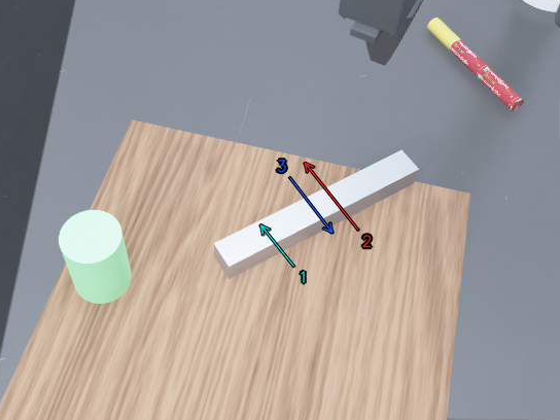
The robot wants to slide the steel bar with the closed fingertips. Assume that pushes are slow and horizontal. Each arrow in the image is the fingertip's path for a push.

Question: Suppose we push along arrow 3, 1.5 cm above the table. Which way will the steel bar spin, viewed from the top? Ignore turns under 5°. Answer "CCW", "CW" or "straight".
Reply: CCW
